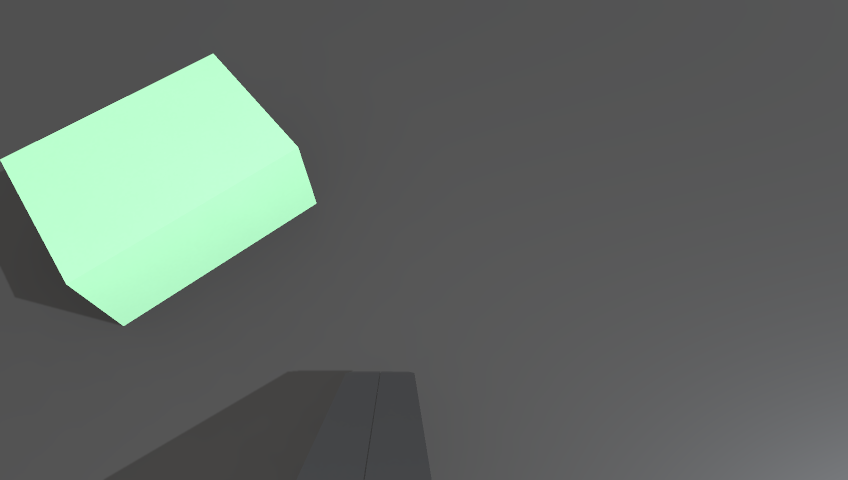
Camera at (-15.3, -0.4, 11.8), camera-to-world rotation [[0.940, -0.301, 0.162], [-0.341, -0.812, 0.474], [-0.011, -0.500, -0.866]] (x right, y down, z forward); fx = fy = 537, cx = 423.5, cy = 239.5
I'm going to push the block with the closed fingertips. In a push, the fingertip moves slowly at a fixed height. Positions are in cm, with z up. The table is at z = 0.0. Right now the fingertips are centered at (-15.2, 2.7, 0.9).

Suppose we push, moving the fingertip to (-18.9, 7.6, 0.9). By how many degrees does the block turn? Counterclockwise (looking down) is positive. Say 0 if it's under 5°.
-18

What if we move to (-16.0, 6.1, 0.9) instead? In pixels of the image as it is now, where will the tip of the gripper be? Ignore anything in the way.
(304, 256)

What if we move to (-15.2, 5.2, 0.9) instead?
(348, 281)
